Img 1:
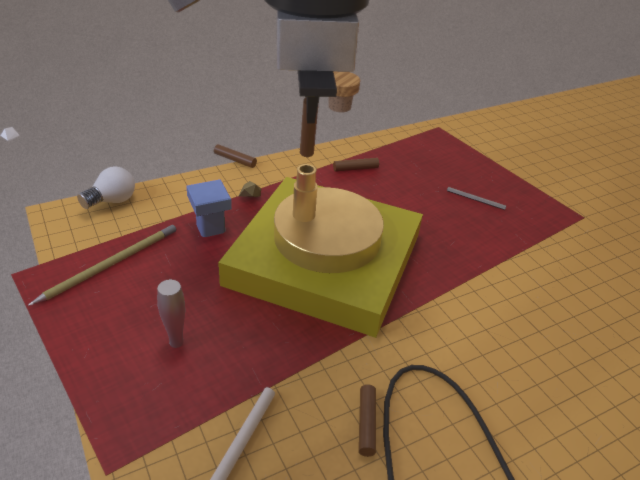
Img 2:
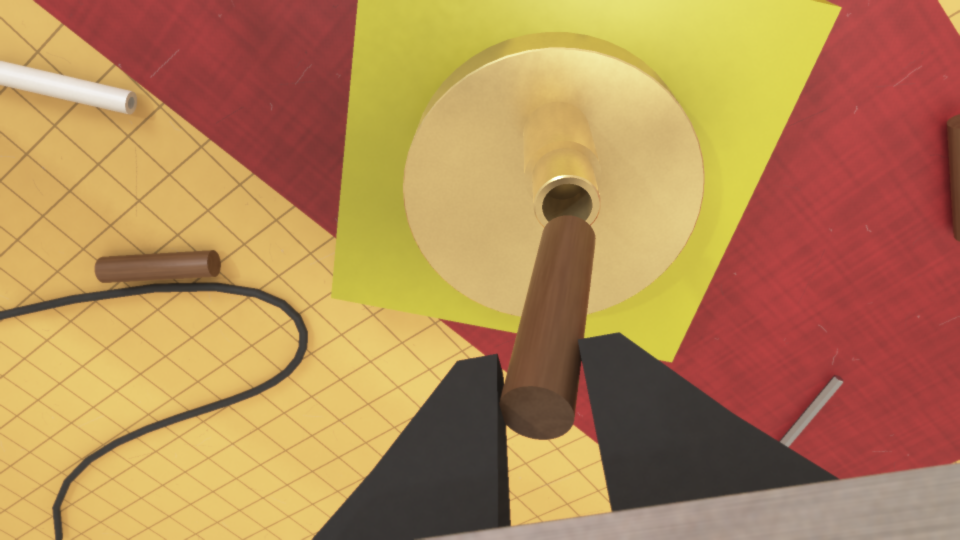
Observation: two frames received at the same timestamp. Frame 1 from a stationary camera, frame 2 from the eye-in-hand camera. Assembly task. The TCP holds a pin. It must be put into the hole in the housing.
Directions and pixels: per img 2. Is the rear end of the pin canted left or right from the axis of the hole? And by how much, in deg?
left, 10°
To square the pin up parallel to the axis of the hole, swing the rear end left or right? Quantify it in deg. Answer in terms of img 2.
right, 10°
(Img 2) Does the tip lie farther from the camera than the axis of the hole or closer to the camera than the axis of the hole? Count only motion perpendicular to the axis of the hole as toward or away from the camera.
closer
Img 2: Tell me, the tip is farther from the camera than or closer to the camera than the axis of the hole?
closer
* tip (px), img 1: [306, 152]
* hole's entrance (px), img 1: [306, 169]
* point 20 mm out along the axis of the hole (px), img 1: [308, 148]
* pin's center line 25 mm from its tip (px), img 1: [308, 128]
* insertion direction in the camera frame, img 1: [-0.06, 0.76, 0.64]
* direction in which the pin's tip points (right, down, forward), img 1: [-0.08, 0.64, 0.76]
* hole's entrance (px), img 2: [567, 206]
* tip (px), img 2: [568, 238]
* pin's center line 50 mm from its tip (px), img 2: [536, 412]
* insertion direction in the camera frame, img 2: [0.05, -0.53, 0.85]
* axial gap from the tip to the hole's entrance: 1.64 cm
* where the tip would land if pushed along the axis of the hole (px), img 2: [563, 204]
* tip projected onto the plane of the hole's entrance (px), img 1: [305, 169]
